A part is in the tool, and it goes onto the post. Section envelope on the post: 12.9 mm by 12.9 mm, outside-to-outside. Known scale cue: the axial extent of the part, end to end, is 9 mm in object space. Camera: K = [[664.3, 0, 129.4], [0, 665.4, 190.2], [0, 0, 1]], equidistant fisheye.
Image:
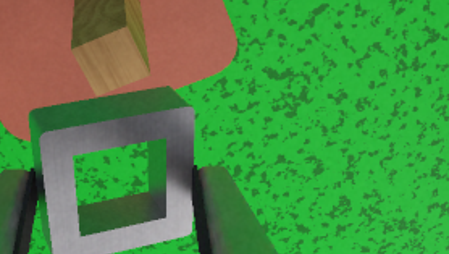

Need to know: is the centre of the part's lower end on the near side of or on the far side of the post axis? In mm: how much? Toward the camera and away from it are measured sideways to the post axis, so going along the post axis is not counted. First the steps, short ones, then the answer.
Leading end at [105, 162], post at [111, 62]
Gap along the axis ≈ 34.1 mm
Pushed straight on, it lands at [103, 65]
Its miss has a component of 3.2 px to the far side
Scale that way ≈ 4.11 px/mm
Offset = 3.2 / 4.11 = 0.8 mm
=> 0.8 mm to the far side

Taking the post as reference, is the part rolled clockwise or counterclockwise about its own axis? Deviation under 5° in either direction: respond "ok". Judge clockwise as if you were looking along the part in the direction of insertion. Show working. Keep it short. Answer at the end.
Across its leading end, its midline runs from [35, 176] to [173, 149]
Matched to the post, that would run from [43, 199] to [167, 125]
So it's rolled about 23° clockwise
=> clockwise

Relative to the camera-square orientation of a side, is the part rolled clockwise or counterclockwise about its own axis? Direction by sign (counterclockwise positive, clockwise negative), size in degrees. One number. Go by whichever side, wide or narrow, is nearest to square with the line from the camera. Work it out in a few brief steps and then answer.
Across its leading end, its midline runs from [35, 176] to [173, 149]
Square to the camera, that would run from [44, 201] to [167, 123]
So it's rolled about 25° clockwise
=> -25

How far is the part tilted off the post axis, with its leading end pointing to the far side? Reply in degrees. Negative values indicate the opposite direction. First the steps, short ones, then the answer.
Leading end at [105, 162]
10 mm back along its center line: [124, 191]
If it were straight, that would be at [106, 200]
The difference has a component of 6.2 px to the near side
At about 4.82 px/mm, that's 6.2 / 4.82 = 1.3 mm
Its back end leans asin(1.3 / 10) = 7° that way, so its leading end points to the far side
=> +7

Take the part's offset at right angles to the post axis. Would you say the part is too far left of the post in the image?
Yes

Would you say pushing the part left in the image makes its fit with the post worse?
Yes

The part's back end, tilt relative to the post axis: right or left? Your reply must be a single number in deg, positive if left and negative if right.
-16

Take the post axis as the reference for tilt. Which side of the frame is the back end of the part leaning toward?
Right

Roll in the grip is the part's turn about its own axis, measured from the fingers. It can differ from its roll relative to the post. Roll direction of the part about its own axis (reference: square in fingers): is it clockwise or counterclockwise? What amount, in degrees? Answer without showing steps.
1° counterclockwise

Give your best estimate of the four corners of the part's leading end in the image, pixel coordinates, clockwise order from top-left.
[26, 109], [173, 84], [173, 207], [42, 236]

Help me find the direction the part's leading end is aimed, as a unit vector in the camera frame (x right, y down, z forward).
[-0.32, -0.50, 0.81]

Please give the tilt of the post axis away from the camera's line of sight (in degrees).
29

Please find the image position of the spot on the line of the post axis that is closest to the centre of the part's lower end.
[115, 158]
